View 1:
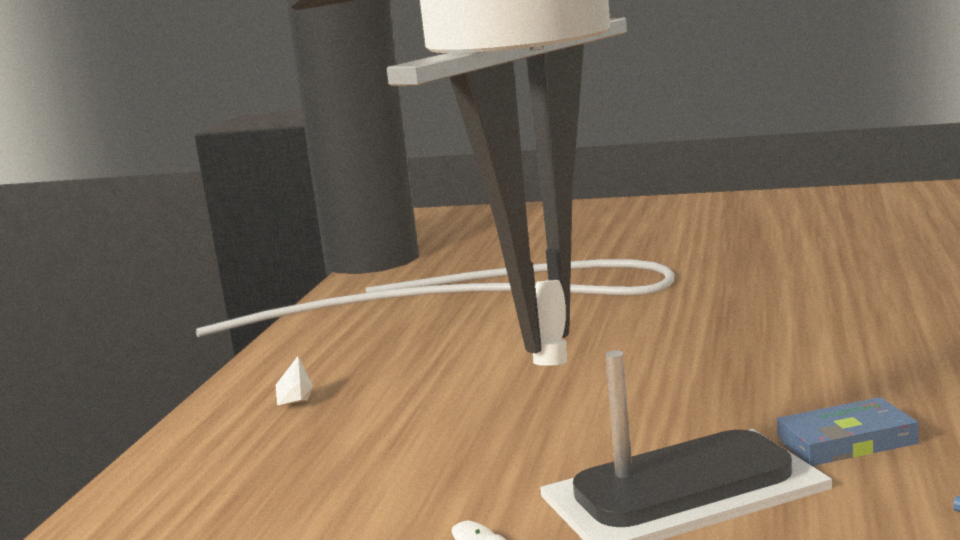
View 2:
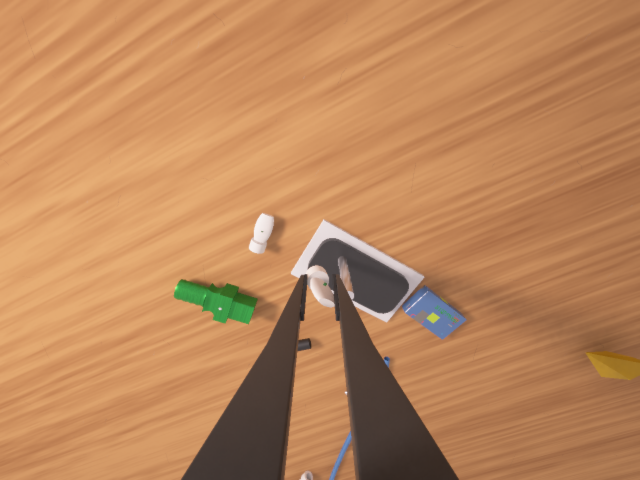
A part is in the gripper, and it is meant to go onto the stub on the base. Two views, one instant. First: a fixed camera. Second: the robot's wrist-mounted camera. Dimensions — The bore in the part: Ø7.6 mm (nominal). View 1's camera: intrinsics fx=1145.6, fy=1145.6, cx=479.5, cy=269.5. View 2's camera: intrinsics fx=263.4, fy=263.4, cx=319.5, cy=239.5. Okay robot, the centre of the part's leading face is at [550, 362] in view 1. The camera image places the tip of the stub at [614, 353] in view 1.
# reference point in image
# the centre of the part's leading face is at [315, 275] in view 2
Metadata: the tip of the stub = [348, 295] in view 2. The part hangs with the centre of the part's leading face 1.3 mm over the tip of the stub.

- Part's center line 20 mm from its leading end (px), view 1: [548, 311]
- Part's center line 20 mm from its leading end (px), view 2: [322, 291]
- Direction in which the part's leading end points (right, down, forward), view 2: [-0.19, -0.31, 0.93]
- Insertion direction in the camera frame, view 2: [0.00, -0.37, 0.93]
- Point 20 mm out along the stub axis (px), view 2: [352, 315]
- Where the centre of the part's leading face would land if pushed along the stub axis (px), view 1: [550, 366]
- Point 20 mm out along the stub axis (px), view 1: [610, 305]
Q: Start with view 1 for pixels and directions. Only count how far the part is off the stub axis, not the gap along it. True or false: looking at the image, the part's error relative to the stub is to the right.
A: False
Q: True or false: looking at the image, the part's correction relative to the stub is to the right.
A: True
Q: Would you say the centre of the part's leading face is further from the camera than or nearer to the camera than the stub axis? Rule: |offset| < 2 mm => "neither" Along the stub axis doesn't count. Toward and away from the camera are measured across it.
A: Nearer
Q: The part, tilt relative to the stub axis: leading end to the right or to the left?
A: Left
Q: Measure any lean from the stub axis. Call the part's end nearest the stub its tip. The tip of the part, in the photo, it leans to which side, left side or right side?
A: left
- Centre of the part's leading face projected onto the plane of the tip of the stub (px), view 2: [315, 274]
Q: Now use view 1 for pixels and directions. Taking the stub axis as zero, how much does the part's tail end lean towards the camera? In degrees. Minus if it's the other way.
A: -11
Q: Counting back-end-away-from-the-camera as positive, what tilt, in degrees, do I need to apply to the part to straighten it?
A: -11 degrees
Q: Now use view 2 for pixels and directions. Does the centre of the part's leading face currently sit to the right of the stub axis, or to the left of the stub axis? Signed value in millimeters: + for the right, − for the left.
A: -19.2
